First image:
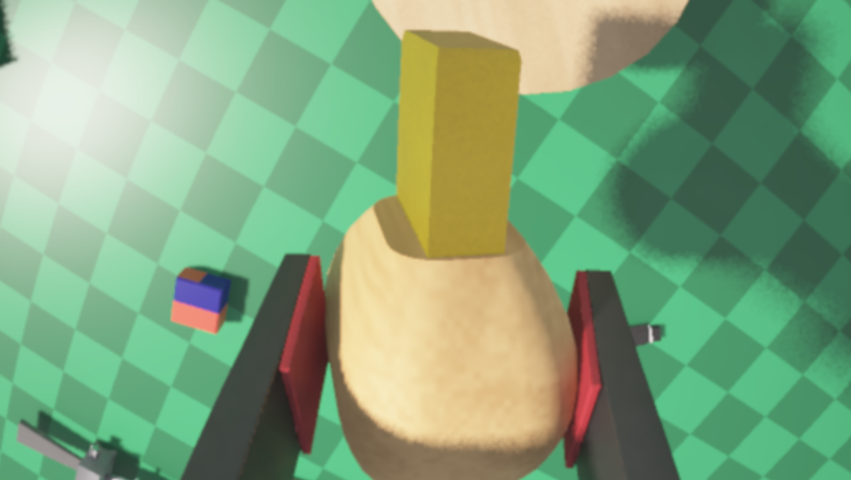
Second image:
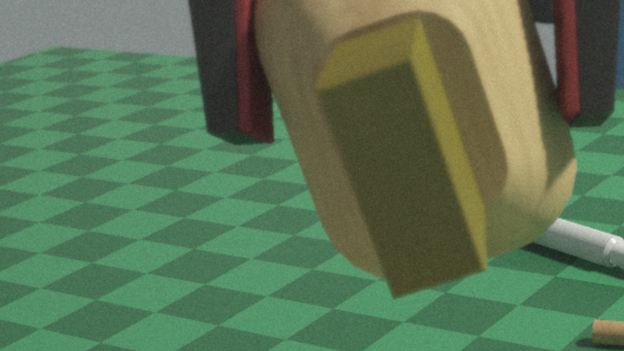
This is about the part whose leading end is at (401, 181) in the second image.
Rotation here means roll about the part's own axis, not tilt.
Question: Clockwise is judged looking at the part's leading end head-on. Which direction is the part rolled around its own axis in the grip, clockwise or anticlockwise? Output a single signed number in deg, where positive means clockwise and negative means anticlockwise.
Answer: -16
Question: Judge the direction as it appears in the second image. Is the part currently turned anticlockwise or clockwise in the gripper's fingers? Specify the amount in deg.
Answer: Anticlockwise, 16°
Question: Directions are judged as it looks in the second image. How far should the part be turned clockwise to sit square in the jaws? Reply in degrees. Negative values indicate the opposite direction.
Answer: +16
